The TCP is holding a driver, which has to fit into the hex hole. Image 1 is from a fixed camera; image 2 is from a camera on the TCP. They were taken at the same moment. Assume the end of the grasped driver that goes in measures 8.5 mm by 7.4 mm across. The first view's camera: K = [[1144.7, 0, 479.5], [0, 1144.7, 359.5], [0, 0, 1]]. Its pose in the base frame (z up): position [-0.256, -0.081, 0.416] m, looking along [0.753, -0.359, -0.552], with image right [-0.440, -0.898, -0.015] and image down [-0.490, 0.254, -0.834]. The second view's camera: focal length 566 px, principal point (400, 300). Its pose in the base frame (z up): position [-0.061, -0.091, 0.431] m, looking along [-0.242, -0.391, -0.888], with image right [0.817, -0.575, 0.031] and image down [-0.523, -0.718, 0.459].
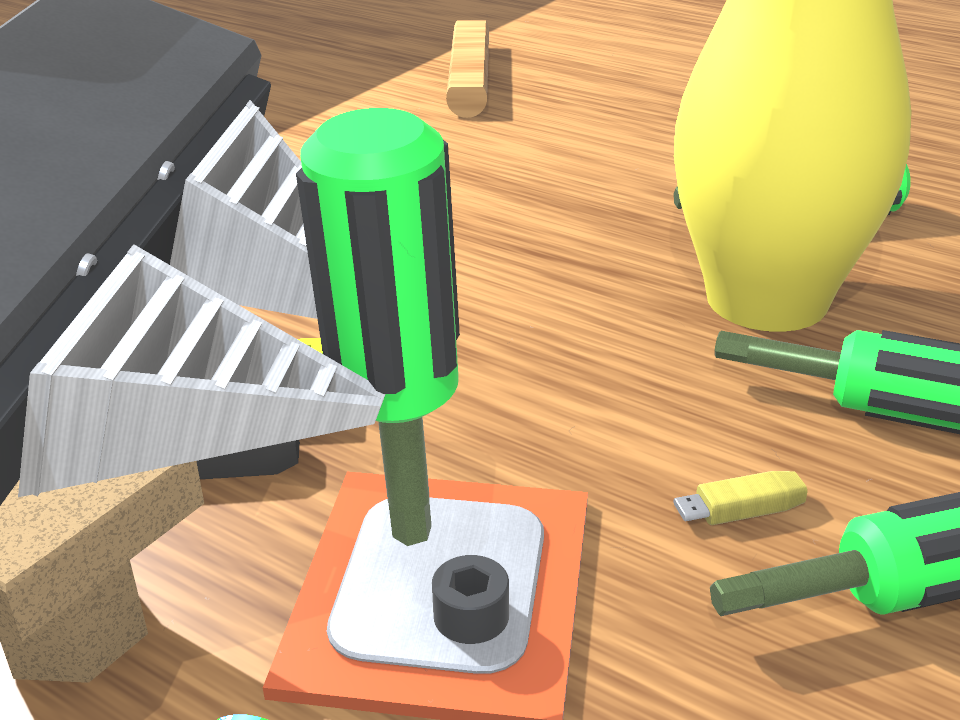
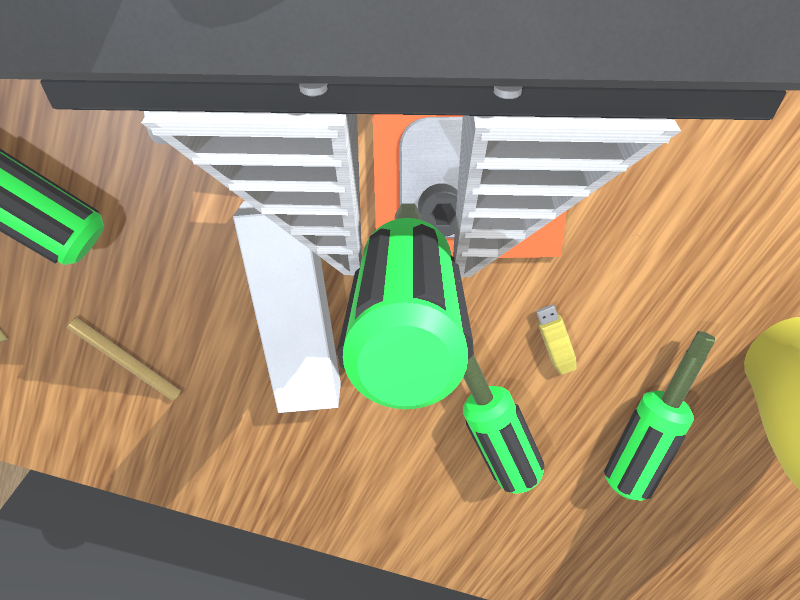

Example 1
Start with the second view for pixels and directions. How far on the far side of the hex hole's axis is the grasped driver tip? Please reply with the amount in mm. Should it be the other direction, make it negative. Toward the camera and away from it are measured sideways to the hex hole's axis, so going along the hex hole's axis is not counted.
-12.4
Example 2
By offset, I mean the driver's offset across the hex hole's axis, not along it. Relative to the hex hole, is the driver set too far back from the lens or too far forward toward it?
Too far forward toward the lens, 12.4 mm.
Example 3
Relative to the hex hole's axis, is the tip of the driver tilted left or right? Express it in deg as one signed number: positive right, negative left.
3
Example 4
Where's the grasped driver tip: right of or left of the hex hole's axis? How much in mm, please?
Left, 11.9 mm
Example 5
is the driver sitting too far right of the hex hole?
no
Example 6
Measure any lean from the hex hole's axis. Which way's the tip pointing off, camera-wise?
Away from the camera.
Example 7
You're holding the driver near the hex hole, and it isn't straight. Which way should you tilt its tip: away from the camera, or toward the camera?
toward
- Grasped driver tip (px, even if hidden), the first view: (412, 533)
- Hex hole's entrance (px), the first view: (470, 580)
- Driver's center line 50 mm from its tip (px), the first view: (391, 336)
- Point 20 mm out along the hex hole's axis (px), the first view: (468, 514)
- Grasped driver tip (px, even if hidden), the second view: (408, 214)
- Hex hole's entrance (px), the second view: (443, 215)
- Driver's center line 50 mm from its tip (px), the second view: (406, 276)
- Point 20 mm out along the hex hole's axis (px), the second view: (449, 234)
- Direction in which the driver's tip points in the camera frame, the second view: [0.02, -0.44, 0.90]
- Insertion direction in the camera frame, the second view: [-0.03, -0.46, 0.89]
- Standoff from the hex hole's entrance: 26.1 mm
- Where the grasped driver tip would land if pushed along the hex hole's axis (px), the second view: (404, 191)
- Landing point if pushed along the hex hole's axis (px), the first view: (417, 622)
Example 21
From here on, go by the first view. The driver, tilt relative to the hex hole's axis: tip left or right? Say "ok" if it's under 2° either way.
ok
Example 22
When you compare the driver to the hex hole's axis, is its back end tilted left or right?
Left
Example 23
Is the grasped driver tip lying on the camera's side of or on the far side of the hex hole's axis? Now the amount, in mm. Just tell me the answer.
Camera's side, 12.1 mm
